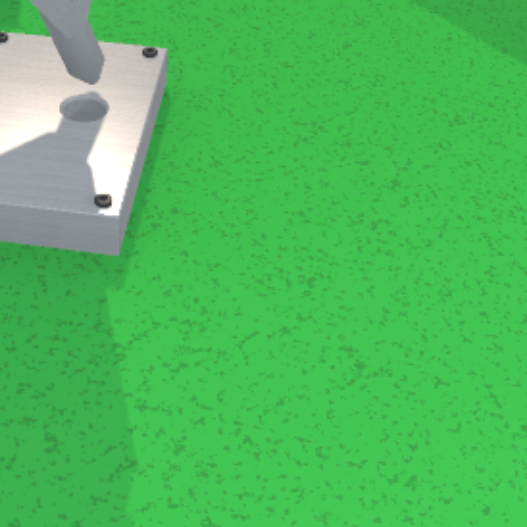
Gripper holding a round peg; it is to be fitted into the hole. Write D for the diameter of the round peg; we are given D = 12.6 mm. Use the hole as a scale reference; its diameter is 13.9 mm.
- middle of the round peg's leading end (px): (93, 79)
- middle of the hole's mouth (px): (84, 107)
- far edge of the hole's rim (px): (84, 95)
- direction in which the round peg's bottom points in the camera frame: [0.24, 0.58, 0.78]
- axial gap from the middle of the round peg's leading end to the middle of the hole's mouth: 3.6 mm
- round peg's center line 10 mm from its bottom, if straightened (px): (93, 53)
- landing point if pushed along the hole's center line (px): (93, 89)
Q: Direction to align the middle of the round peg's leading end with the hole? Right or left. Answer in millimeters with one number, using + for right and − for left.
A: -3.0
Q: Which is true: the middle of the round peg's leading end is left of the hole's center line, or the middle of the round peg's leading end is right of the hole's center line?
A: right
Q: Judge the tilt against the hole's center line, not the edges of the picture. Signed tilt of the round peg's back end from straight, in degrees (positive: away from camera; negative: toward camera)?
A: -12°
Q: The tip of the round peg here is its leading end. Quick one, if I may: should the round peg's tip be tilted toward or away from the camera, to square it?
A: Toward
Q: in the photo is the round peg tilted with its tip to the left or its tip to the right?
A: right
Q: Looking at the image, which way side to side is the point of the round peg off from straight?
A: Right
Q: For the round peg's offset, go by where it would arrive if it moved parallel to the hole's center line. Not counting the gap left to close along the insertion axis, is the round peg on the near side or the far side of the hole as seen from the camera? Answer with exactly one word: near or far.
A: far
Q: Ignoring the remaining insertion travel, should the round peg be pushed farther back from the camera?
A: No.
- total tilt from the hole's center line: 22°
